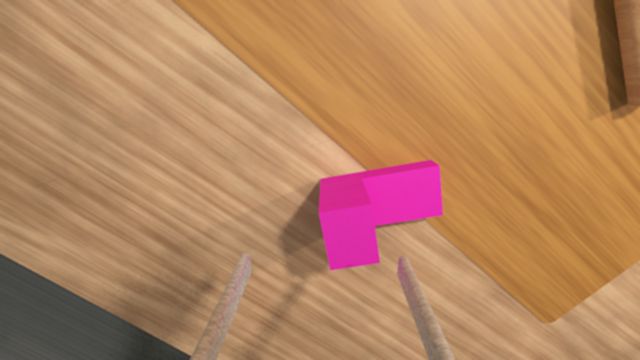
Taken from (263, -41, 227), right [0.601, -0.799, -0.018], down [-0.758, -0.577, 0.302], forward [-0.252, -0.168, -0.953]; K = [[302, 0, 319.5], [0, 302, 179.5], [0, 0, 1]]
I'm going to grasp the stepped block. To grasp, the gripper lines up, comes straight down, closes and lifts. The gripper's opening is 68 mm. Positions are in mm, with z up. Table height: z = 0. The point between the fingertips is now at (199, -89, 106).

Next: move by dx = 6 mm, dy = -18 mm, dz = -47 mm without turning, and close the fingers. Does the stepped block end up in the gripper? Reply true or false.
true

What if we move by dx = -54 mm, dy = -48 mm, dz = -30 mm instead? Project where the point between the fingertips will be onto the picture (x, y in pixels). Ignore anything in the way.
(333, 338)

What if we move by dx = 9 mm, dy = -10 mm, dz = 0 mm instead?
(353, 263)

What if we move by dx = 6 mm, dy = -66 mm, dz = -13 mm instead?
(429, 310)

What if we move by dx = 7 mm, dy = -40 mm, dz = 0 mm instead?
(399, 300)

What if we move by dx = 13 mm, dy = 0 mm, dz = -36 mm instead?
(337, 213)

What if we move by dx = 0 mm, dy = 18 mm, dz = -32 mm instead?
(297, 214)

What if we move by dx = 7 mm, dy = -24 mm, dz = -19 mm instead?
(368, 258)
